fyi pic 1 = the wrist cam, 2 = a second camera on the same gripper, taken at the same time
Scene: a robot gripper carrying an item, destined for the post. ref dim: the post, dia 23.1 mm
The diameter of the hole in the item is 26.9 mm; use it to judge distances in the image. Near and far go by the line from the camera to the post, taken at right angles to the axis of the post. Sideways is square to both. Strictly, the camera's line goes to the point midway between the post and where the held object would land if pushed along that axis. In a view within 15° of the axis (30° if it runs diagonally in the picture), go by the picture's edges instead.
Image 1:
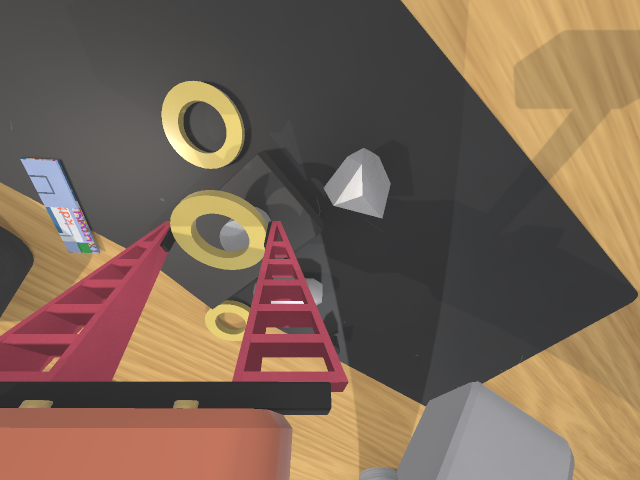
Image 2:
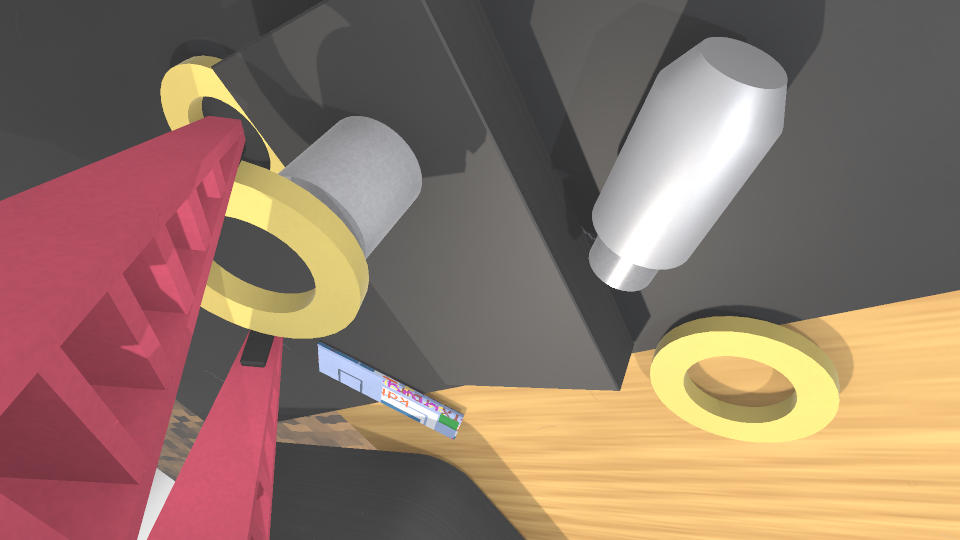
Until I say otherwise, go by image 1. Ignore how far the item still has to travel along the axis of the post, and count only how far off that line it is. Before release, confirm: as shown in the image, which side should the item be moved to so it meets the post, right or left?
Right

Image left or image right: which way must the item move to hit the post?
Image right

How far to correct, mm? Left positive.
-9.5 mm

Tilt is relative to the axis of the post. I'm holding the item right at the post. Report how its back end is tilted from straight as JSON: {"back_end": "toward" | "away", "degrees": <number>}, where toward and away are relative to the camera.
{"back_end": "away", "degrees": 9}

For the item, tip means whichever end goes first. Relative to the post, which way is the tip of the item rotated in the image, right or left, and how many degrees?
Left, 8 degrees

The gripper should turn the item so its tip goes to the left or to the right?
So the tip goes to the right.

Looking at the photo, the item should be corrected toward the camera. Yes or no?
No

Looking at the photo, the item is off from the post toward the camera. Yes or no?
Yes

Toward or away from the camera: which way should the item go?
Away from the camera
